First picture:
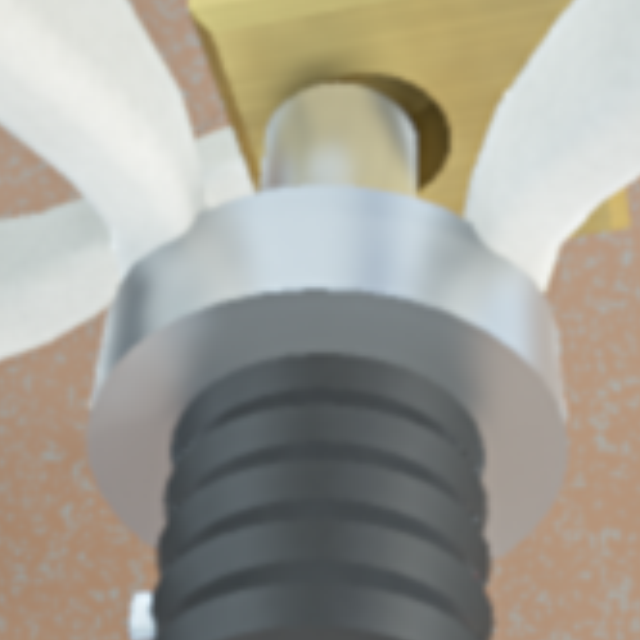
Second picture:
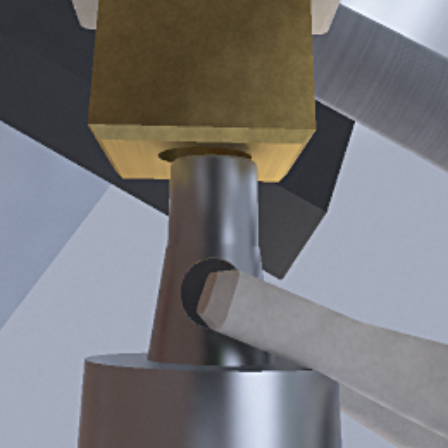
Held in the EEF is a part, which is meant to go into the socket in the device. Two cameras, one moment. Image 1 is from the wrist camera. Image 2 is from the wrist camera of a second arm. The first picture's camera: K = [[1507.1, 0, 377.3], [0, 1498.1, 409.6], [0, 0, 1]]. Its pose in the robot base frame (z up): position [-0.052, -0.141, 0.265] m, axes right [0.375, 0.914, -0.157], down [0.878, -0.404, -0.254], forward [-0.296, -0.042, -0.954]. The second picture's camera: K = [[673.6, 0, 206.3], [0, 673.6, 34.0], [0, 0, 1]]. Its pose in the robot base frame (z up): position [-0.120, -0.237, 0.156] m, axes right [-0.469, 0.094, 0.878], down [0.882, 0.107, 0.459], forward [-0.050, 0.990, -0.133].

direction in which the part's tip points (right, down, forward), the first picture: [0.01, -0.74, 0.67]
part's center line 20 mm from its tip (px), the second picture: [211, 315]

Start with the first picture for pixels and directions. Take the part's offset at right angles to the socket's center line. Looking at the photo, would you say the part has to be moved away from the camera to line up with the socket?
Yes
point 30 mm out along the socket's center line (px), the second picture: [199, 388]
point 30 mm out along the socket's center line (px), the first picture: [365, 404]

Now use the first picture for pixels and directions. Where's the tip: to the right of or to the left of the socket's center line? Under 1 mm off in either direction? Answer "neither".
left

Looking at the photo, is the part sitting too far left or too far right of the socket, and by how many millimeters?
Too far left, 2.4 mm
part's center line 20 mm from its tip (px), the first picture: [333, 309]
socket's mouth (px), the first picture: [369, 141]
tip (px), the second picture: [214, 163]
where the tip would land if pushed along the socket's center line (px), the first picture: [340, 132]
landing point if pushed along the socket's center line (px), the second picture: [214, 154]
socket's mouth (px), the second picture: [204, 157]
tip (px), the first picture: [340, 142]
